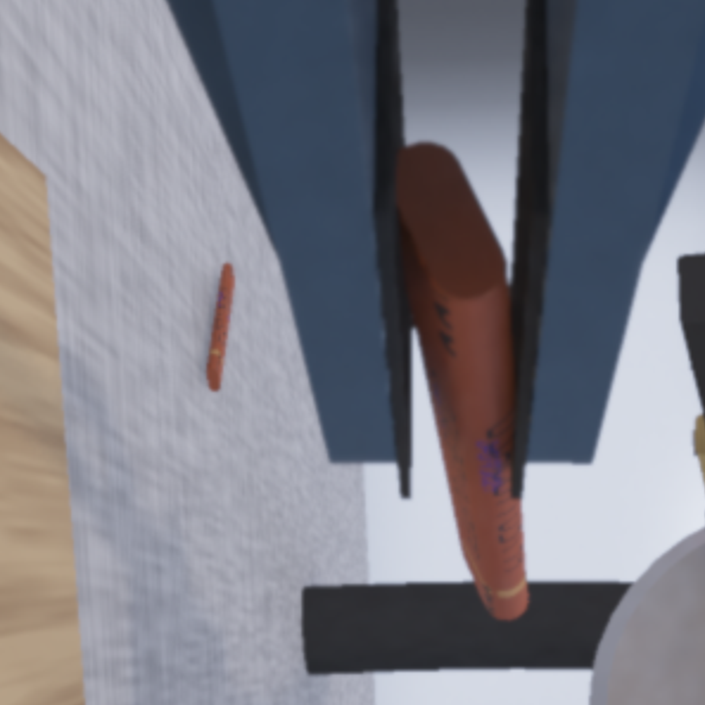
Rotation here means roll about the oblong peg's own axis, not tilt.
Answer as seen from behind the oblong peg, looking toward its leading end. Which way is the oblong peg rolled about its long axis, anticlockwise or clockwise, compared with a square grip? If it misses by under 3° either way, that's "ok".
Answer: Anticlockwise

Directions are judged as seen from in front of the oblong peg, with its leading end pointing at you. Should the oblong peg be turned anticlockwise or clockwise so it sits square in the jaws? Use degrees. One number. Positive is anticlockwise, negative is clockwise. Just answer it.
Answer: 25
